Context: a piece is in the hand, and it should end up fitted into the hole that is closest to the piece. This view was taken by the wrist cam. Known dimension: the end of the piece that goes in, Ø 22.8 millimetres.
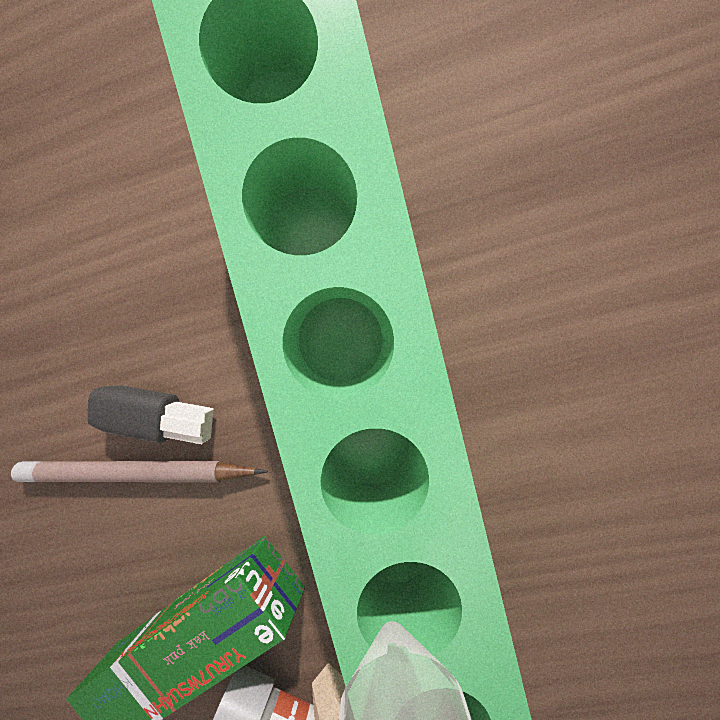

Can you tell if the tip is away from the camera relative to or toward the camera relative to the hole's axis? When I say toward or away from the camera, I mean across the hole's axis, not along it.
Away

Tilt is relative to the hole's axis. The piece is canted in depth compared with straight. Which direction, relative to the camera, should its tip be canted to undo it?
Toward the camera

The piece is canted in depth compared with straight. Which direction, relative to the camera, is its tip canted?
Away from the camera
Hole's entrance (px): (409, 612)
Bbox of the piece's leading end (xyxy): [379, 621, 404, 645]
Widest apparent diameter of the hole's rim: 106 px
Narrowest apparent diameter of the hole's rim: 99 px
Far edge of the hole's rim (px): (418, 661)
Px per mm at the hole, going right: 4.2
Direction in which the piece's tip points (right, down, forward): [0.00, -0.04, 1.00]
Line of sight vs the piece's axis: 36°
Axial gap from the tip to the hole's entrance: 3.4 mm
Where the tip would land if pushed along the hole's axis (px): (390, 623)
